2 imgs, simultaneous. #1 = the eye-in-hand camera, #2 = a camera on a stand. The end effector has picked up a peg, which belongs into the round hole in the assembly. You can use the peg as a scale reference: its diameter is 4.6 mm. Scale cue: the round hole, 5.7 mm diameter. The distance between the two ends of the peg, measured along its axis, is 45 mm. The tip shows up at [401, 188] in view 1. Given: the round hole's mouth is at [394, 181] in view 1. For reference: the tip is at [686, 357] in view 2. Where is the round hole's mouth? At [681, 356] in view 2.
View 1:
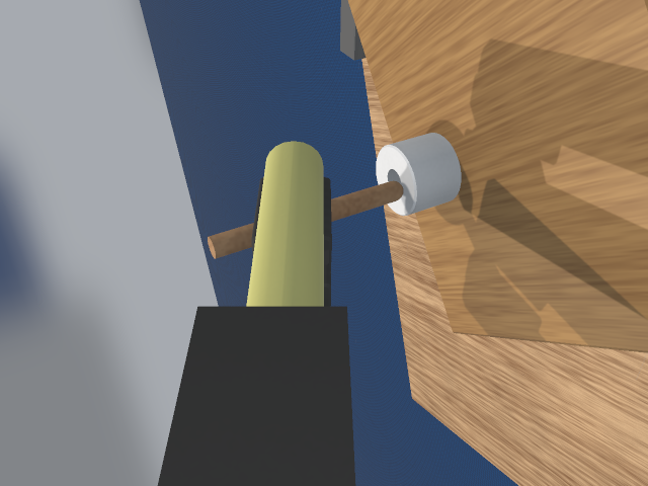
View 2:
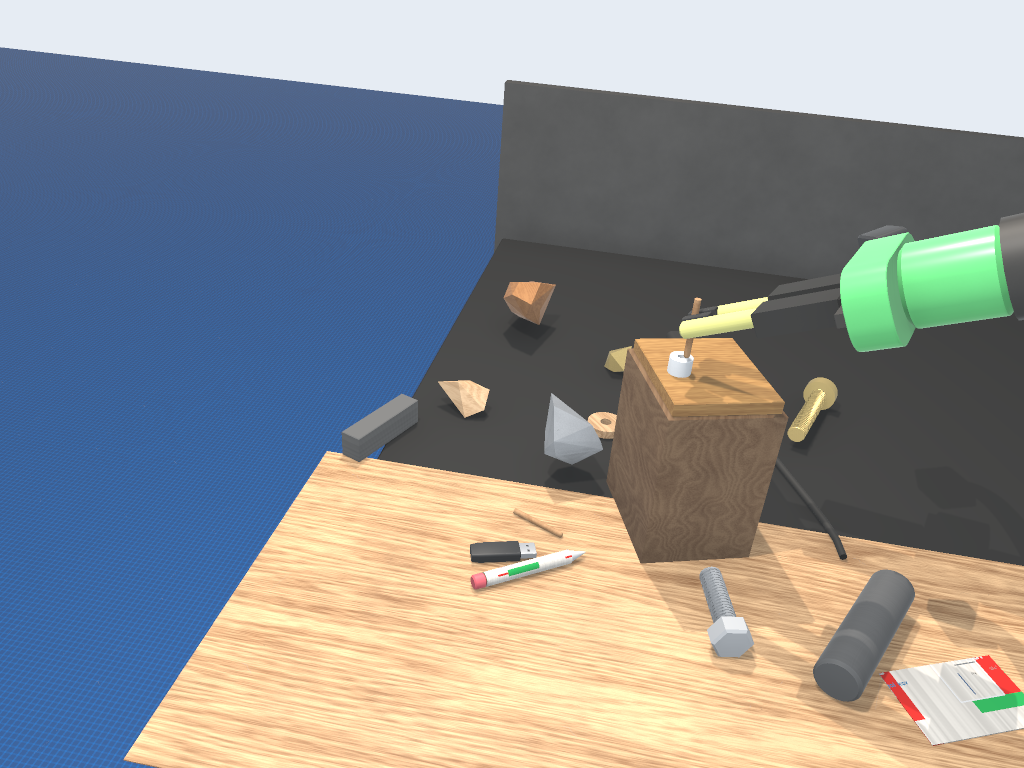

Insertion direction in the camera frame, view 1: [0.89, -0.29, 0.36]
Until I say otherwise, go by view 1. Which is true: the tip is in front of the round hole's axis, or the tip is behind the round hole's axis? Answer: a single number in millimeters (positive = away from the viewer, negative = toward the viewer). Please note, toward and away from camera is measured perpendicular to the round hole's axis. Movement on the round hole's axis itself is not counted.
-2.5
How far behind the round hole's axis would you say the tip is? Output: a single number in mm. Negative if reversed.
-2.5
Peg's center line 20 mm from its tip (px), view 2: [691, 332]
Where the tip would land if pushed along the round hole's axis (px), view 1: [402, 188]
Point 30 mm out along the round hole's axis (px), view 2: [689, 317]
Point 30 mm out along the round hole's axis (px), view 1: [274, 217]
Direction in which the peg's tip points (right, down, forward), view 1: [0.89, -0.29, 0.36]
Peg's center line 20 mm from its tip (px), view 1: [322, 213]
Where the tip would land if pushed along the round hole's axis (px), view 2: [686, 357]
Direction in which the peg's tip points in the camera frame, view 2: [-0.07, 0.86, 0.50]
